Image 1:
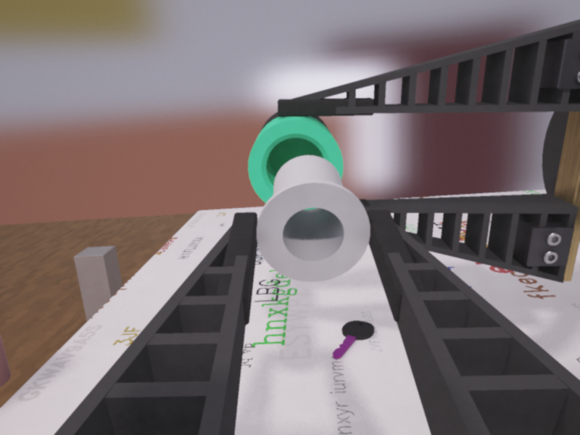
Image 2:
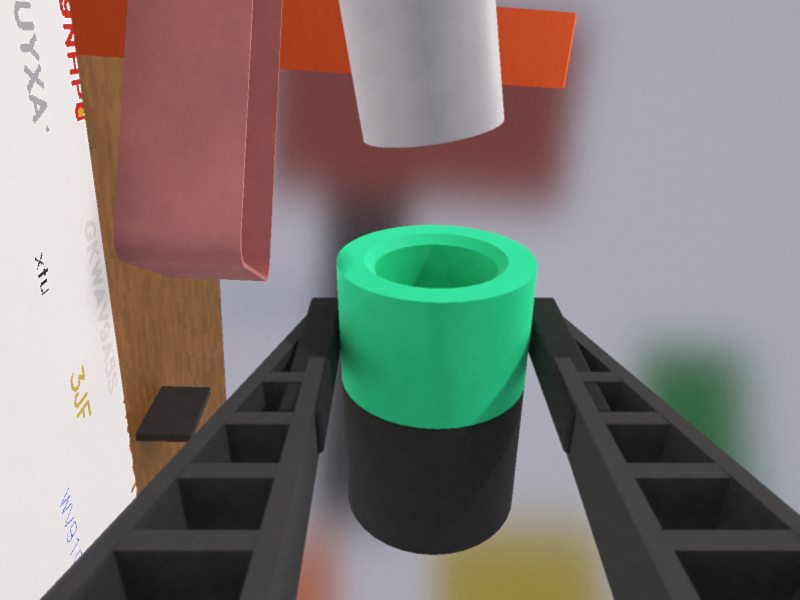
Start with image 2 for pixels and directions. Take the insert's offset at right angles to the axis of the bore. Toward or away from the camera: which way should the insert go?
Away from the camera
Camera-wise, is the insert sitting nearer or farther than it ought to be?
nearer
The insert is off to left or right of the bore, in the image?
Left
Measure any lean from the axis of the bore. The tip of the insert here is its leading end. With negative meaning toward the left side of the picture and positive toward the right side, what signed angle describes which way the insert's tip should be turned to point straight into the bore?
-9°
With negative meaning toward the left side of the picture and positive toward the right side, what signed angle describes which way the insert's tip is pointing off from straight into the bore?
+9°
